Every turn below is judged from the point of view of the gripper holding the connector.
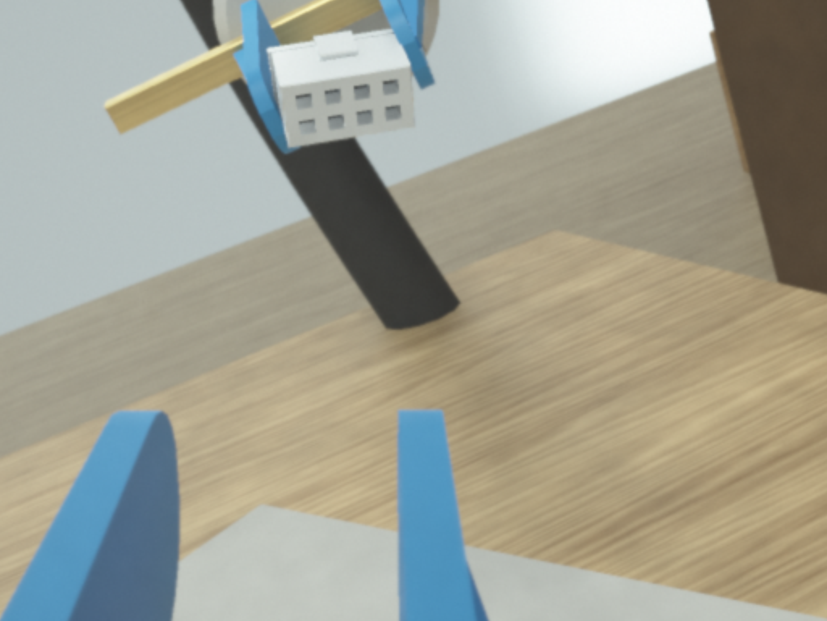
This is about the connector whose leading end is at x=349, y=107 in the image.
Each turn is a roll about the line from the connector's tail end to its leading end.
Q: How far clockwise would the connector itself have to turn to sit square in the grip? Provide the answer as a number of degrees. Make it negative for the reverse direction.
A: 19

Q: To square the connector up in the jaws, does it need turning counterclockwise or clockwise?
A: Clockwise
